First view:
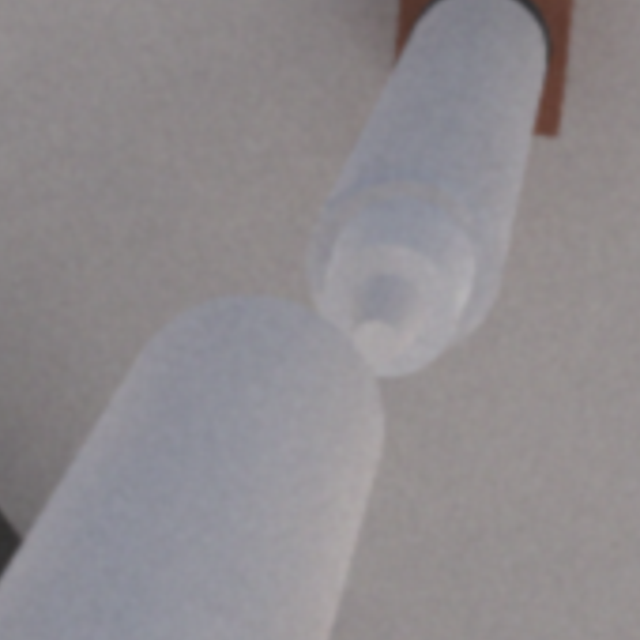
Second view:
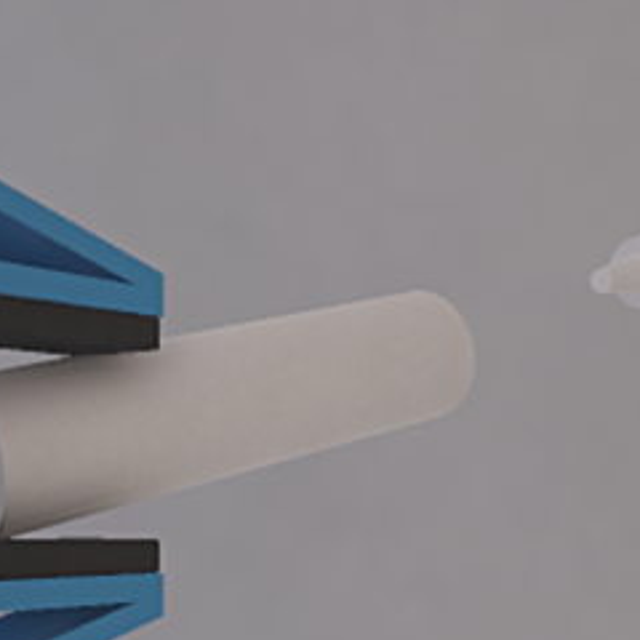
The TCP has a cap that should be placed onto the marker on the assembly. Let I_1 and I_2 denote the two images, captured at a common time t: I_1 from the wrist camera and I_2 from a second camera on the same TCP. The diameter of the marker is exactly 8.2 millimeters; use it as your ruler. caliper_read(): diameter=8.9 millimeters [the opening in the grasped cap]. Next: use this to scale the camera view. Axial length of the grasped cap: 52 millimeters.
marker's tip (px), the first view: (375,343)
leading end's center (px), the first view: (252,420)
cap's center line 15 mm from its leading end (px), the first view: (208,520)
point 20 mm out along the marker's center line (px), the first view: (339,446)
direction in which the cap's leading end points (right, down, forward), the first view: [0.21, -0.29, 0.93]
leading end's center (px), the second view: (424,354)
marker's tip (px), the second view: (601,281)
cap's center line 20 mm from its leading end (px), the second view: (275,389)
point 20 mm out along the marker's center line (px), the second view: (484,306)
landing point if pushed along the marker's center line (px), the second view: (582,316)
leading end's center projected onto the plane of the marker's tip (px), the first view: (313,290)

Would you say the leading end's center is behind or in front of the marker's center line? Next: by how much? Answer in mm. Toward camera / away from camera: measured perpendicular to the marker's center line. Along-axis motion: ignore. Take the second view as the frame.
3.0 mm behind

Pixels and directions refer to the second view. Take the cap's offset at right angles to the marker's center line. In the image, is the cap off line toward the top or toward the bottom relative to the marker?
Toward the bottom

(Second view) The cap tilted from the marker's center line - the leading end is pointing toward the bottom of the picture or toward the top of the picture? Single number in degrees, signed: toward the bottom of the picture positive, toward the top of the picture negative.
0

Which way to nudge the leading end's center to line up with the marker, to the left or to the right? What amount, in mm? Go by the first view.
3.3 mm right

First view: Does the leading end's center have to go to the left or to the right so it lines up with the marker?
right
